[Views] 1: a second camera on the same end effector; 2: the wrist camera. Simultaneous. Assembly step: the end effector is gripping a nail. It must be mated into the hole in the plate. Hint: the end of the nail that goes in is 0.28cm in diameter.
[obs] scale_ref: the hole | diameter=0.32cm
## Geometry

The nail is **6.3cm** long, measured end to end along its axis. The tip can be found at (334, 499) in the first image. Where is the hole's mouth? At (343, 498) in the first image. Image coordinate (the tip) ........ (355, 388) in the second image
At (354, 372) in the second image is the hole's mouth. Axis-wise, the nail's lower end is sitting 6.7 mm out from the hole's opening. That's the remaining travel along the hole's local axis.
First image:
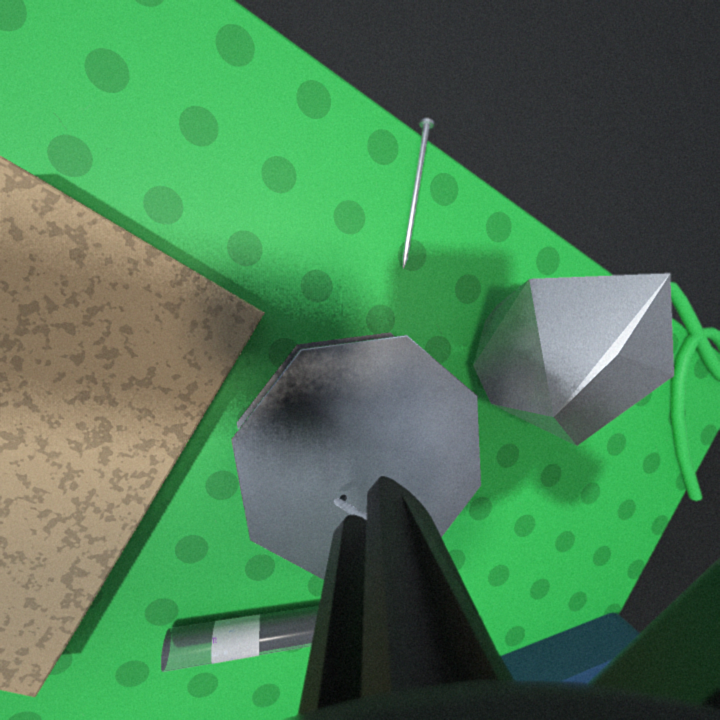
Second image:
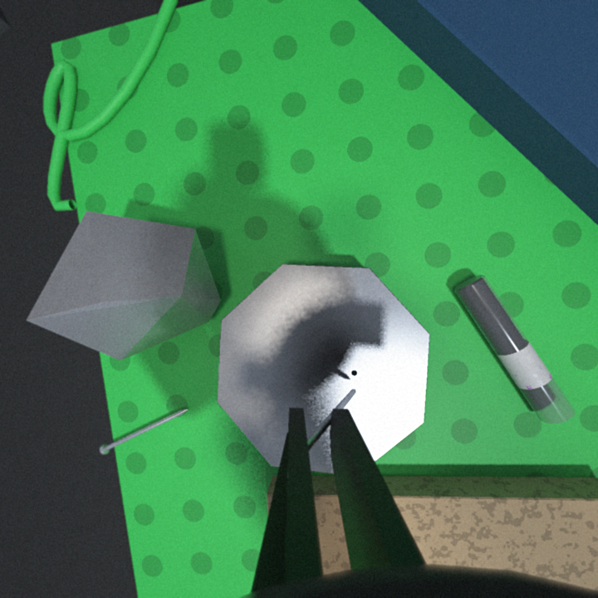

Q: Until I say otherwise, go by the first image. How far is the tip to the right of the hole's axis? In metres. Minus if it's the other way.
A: -0.004
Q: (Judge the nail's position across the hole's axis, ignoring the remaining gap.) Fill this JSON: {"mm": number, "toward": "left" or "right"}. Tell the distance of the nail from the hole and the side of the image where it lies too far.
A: {"mm": 4, "toward": "left"}
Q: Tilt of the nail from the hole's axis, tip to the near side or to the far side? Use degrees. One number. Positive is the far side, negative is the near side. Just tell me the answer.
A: +14.3
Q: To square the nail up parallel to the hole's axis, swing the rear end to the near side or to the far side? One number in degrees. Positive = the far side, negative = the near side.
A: +14.3
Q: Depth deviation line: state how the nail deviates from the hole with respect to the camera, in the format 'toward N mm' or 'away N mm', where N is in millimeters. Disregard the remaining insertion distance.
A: toward 5 mm
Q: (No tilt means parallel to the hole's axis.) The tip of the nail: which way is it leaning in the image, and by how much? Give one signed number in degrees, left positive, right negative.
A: 14.5°
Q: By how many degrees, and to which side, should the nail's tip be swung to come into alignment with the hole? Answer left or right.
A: 14.5 degrees, right
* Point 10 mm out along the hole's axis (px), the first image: (348, 510)
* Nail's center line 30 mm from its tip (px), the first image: (363, 516)
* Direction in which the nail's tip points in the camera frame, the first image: [-0.38, 0.16, 0.91]
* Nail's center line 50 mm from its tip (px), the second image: (316, 435)
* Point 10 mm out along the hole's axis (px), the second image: (356, 378)
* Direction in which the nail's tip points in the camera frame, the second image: [0.45, -0.06, 0.89]
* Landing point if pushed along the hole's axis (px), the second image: (354, 385)
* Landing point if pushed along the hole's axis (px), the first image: (331, 491)
